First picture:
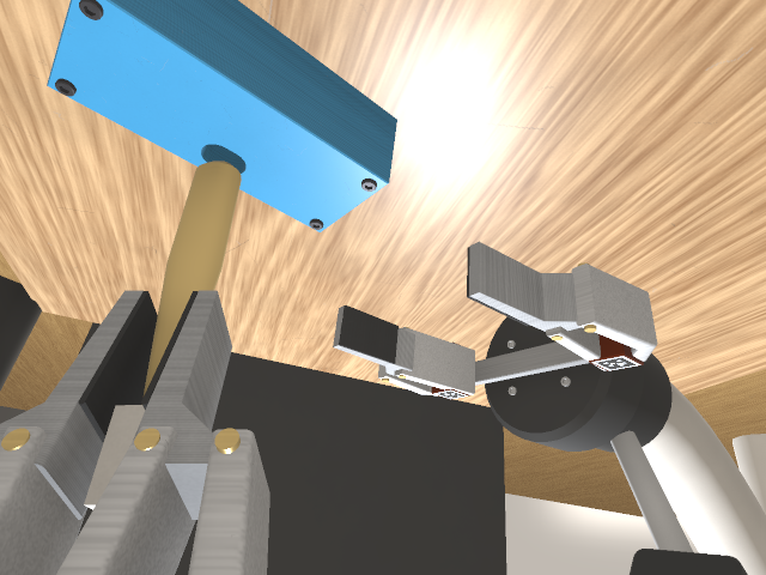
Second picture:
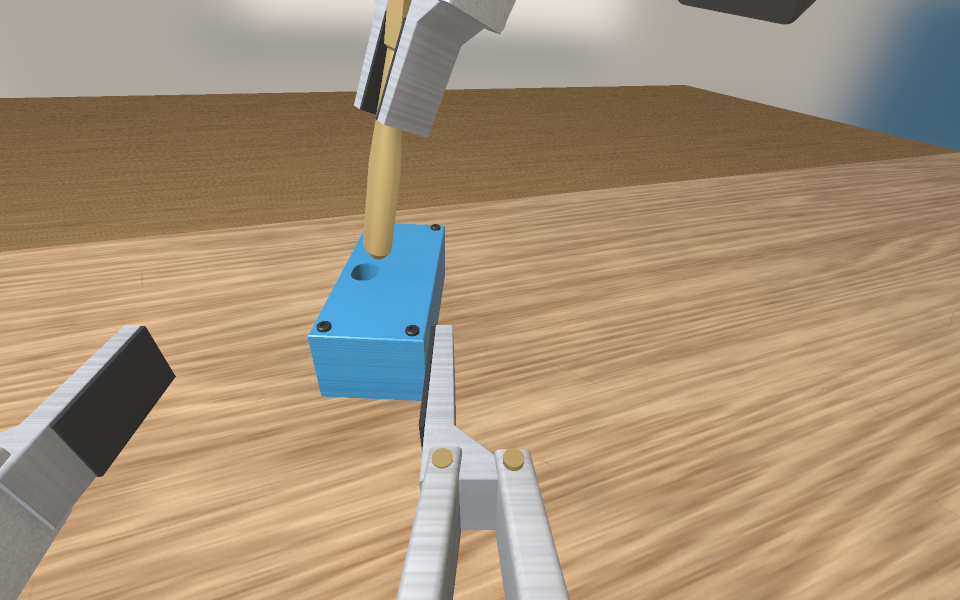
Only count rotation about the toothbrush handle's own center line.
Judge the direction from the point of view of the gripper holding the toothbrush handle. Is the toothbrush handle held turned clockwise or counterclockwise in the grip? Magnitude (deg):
0°
